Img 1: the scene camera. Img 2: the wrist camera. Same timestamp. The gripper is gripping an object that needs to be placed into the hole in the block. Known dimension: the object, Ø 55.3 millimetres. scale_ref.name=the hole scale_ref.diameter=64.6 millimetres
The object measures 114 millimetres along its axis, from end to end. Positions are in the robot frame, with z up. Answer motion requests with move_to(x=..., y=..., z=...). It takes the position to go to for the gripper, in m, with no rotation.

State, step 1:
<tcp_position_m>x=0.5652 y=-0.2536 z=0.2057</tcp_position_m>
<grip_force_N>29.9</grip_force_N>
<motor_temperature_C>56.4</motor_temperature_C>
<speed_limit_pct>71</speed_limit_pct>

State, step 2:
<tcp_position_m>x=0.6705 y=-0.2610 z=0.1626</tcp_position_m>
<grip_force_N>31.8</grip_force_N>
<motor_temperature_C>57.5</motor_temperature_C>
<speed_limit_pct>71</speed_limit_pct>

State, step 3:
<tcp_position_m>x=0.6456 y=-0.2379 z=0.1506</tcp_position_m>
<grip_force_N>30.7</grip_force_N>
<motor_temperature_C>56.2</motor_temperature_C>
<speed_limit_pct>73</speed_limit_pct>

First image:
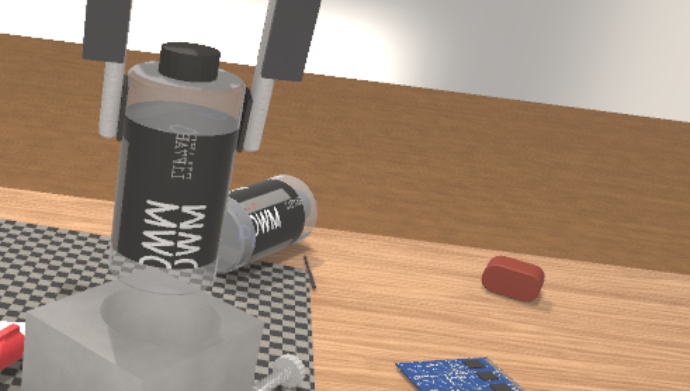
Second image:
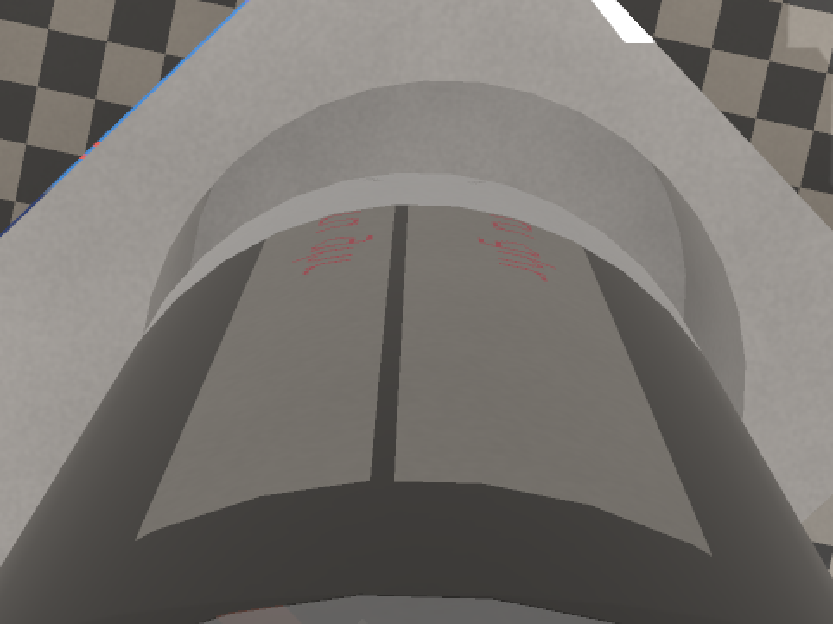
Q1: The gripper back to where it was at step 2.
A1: move_to(x=0.6705, y=-0.2610, z=0.1626)
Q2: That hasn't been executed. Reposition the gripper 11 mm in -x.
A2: move_to(x=0.6346, y=-0.2379, z=0.1506)
